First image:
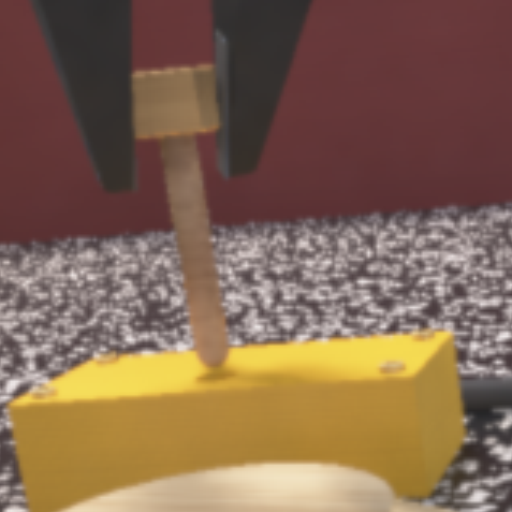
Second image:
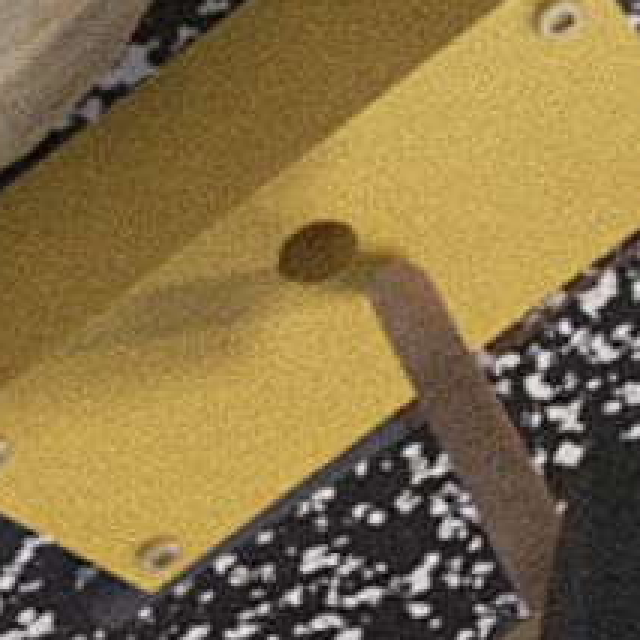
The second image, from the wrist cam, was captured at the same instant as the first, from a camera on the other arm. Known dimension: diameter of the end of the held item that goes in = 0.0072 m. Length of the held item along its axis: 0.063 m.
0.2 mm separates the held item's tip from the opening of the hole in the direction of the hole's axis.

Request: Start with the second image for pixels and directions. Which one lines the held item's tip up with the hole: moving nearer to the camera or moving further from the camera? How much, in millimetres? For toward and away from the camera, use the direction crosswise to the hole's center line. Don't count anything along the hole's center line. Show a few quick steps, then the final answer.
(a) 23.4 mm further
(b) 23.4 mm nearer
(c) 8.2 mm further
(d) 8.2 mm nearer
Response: The second image: tip at (390, 273), hole at (318, 252)
The first image: tip at (215, 366), hole at (215, 376)
Let g be the gap along the axis, d the offset away from the second image's camera, and s the offset to the right in the second image
s ≈ 5.8 mm
In the second image it looks 5.6 mm out along the axis: 0.73 g + 0.68 d - 0.01 s = 5.6
In the first image it looks 2.1 mm out along the axis: 0.98 g + 0.16 d + 0.12 s = 2.1
Solving: g = 0.1 mm, d = 8.2 mm
=> d
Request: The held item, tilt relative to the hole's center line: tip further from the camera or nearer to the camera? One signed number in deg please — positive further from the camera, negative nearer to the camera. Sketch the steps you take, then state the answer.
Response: Tip at (390, 273)
30 mm back along its center line: (498, 475)
If it were straight, that would be at (498, 475)
The difference has a component of 0.0 px further from the camera
At about 5.81 px/mm, that's 0.0 / 5.81 = 0.0 mm
Its back end leans asin(0.0 / 30) = 0° that way
=> 0
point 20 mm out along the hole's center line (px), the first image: (200, 282)
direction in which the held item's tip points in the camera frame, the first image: [0.10, 0.96, 0.24]
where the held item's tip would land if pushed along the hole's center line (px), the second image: (389, 273)
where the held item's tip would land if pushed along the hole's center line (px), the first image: (215, 367)
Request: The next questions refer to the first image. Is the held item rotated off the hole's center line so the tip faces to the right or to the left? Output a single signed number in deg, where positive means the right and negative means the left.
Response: 0
